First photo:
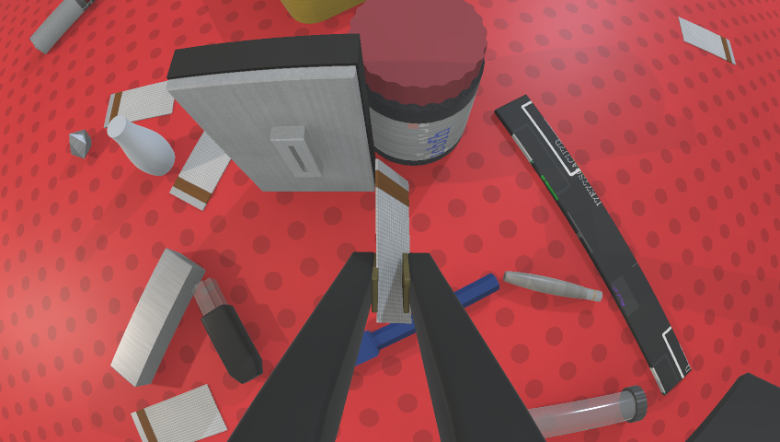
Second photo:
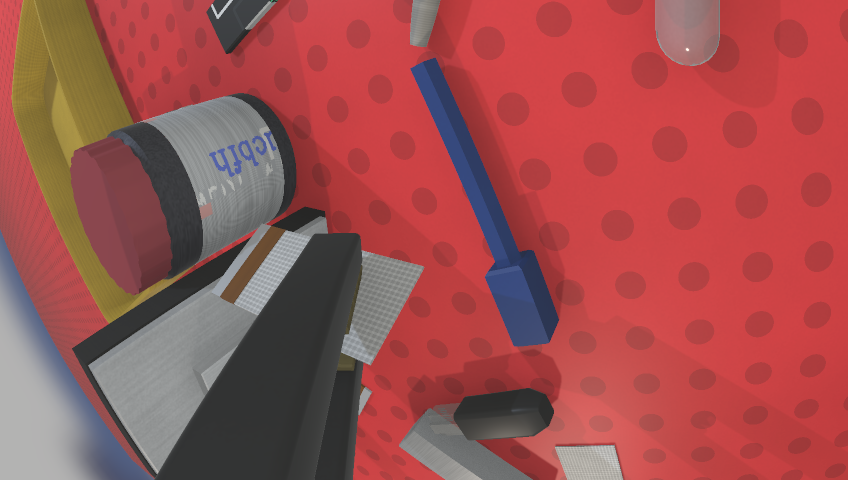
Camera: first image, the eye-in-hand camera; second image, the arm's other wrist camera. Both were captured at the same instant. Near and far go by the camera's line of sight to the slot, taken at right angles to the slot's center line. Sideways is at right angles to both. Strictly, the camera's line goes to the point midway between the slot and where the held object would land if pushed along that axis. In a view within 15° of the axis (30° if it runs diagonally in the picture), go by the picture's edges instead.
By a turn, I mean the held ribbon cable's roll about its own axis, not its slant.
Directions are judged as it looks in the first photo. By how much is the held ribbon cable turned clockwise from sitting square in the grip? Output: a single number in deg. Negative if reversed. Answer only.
-27
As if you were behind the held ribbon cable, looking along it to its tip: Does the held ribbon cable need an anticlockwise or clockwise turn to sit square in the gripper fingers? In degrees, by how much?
27° clockwise
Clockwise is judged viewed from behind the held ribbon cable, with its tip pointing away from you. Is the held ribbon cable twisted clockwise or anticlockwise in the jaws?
Anticlockwise
